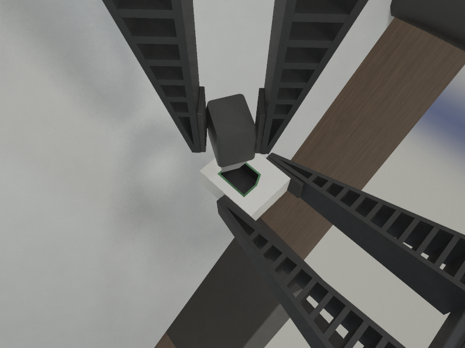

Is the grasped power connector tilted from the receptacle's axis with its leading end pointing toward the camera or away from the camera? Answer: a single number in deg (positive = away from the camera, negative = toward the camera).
4
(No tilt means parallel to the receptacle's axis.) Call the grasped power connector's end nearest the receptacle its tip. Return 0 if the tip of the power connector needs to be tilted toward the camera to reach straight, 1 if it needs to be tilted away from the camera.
0
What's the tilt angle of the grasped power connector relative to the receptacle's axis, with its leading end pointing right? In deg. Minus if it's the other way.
1
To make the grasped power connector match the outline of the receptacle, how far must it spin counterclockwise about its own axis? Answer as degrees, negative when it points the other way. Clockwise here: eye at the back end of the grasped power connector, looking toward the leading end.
29
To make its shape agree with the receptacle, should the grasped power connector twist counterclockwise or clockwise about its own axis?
Counterclockwise
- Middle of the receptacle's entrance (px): (241, 175)
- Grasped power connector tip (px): (231, 153)
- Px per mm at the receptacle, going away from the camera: 1.5
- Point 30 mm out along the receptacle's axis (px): (243, 145)
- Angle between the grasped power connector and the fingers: 4°
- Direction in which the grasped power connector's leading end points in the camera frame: [0.00, 0.44, 0.90]
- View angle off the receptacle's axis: 30°
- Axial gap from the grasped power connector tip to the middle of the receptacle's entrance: 23.0 mm
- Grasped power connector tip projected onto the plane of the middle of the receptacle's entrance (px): (230, 176)
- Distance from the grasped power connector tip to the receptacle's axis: 6.1 mm
